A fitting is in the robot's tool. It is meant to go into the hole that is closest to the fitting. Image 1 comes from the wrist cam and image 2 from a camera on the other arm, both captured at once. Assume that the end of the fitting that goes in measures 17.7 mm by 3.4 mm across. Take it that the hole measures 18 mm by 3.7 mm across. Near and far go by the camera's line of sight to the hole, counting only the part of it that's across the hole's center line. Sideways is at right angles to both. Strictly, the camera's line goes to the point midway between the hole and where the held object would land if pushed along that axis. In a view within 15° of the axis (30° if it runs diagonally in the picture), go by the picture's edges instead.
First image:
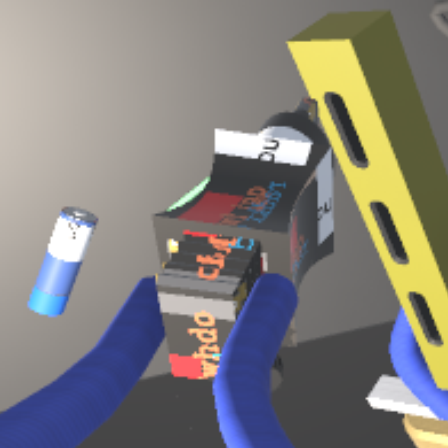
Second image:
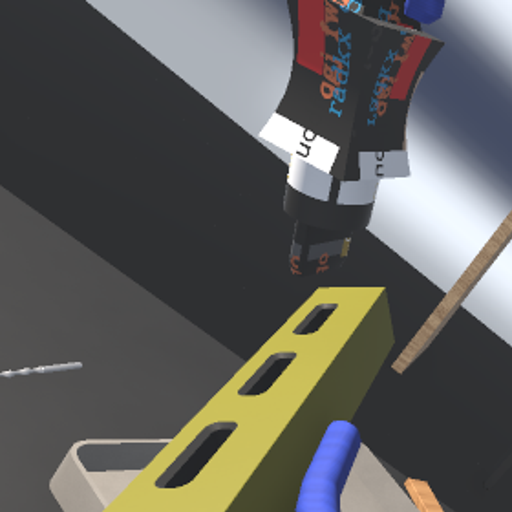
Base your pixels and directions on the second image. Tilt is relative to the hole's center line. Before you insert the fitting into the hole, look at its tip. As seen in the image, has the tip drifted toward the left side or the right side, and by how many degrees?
The left side, 21 degrees
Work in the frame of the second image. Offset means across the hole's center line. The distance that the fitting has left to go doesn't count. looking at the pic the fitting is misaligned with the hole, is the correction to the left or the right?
to the left
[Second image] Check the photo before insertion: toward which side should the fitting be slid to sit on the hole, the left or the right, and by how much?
The left, 3 mm
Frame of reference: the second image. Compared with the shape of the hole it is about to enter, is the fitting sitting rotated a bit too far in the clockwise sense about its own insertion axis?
Yes
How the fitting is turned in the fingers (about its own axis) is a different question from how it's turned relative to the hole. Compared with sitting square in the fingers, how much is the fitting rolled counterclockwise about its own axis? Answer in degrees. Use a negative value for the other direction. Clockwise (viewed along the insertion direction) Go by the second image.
-10
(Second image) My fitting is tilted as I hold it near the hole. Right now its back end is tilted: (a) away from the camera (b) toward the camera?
b
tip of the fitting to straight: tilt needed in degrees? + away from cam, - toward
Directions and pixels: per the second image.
-9°
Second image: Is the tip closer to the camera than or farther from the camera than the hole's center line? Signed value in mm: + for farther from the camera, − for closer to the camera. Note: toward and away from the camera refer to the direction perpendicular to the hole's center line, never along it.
5
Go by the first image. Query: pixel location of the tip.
(312, 129)
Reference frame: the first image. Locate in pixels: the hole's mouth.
(346, 131)
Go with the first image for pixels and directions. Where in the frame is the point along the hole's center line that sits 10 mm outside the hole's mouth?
(321, 153)
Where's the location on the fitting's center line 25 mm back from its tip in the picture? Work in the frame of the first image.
(280, 188)
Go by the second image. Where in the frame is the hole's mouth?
(316, 318)
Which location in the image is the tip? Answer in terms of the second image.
(317, 269)
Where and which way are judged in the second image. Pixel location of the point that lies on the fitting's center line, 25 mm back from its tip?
(337, 166)
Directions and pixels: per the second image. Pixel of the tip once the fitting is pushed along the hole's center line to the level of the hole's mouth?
(326, 308)
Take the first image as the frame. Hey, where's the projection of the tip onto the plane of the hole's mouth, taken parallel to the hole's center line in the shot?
(338, 108)
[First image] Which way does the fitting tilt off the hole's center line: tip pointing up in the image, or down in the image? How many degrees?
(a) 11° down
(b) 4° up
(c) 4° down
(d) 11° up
d
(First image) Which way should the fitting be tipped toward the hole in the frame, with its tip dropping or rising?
dropping
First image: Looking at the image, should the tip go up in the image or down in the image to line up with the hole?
Down
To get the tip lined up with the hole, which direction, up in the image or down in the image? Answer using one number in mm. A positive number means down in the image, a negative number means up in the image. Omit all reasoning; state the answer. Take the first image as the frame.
5
